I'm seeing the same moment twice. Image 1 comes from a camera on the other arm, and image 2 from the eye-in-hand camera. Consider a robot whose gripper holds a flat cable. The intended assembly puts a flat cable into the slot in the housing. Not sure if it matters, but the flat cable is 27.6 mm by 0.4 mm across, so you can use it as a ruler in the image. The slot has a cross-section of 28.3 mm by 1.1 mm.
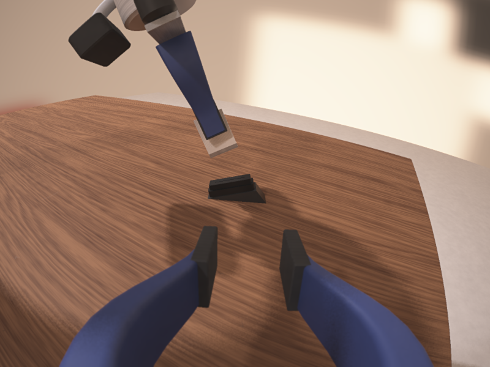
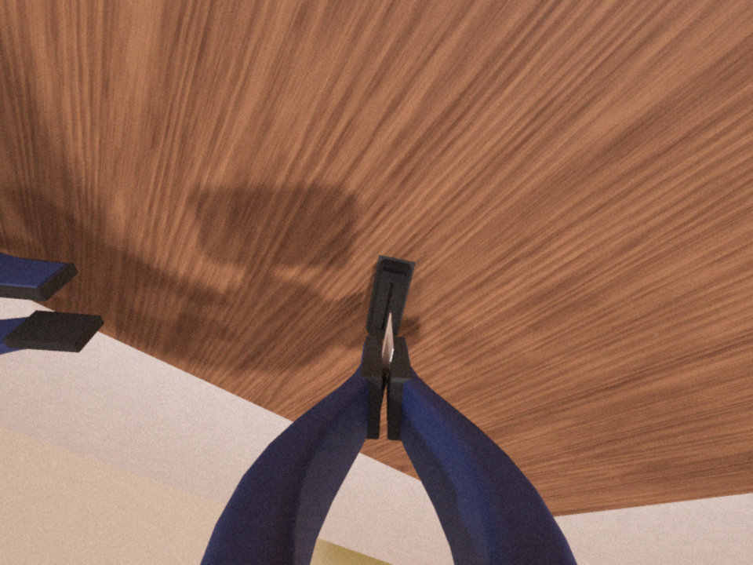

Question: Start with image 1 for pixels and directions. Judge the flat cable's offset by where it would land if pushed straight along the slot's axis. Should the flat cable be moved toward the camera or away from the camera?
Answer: toward the camera

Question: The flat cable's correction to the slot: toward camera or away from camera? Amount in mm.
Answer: Toward camera, 1.3 mm.

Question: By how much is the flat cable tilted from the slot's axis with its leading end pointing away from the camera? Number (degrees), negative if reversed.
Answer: -5

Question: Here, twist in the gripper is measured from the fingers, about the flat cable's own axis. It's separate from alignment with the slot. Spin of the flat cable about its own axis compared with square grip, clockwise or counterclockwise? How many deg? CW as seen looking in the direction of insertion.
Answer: clockwise, 8°

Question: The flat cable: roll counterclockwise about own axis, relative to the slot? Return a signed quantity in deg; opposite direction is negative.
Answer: +1
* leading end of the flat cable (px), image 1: (224, 152)
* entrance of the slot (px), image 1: (229, 179)
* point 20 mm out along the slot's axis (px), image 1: (225, 160)
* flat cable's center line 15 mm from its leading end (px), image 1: (217, 137)
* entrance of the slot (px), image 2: (386, 307)
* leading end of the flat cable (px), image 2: (384, 339)
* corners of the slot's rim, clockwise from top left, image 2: (391, 283), (393, 283), (383, 330), (381, 330)
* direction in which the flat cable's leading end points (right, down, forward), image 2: [0.02, -0.23, 0.97]
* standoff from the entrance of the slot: 26.9 mm
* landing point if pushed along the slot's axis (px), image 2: (389, 309)
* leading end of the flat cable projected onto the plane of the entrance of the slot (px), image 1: (230, 179)
